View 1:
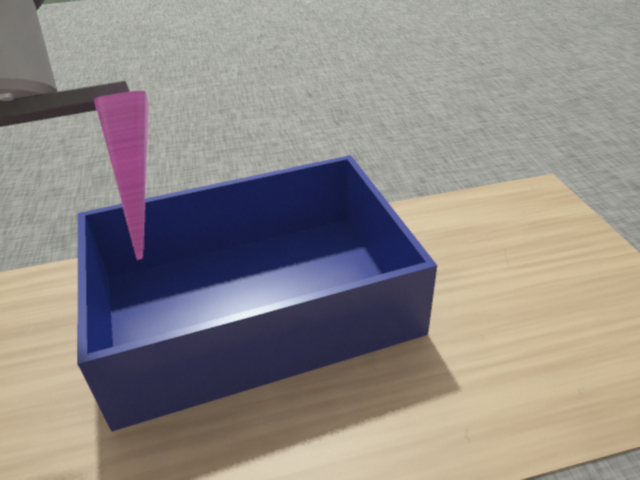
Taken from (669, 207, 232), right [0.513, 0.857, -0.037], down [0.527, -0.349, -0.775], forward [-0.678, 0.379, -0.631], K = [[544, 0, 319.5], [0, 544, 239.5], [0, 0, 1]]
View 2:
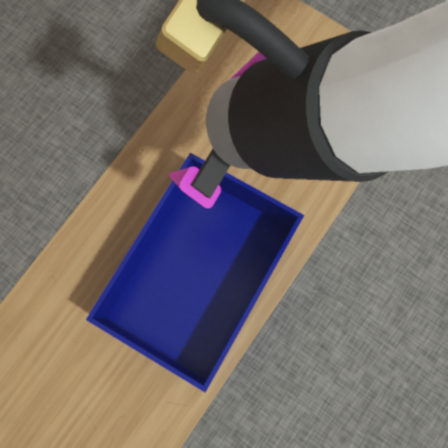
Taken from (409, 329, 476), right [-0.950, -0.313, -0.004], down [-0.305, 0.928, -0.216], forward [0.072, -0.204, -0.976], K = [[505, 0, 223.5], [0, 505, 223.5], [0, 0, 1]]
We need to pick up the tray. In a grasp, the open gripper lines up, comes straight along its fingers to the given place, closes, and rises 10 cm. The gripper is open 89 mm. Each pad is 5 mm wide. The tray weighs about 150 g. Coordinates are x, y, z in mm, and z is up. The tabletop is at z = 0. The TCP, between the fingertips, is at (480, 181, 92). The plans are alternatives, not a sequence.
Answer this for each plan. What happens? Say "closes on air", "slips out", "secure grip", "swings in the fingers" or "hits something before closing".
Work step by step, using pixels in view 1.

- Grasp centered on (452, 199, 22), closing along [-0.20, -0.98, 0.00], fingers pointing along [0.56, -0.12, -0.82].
Open fingertips: (7, 366) and (189, 318)
Their height above the table: 22 mm
Way in: clear.
The fingers overlap it by 37 mm from their tips.
Width at the pads: 3 mm
Once gripped, the pads press on it head-on.
Weight: about 150 g
Center of mass: (250, 282)
The pads can hold that.
Answer: secure grip

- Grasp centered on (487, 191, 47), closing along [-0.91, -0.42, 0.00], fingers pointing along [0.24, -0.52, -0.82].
Open fingertips: (24, 322) and (156, 413)
Their height above the table: 47 mm
Way in: clear.
The fingers overlap it by 7 mm from their tips.
They meet a corner or a slope.
That's too steep for friction to hold.
Answer: slips out

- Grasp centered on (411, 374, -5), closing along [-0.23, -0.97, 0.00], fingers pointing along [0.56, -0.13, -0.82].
Open fingertips: (287, 240) and (404, 213)
Their height above the table: -5 mm
Way in: a finger hits the table at (403, 202).
Answer: hits something before closing
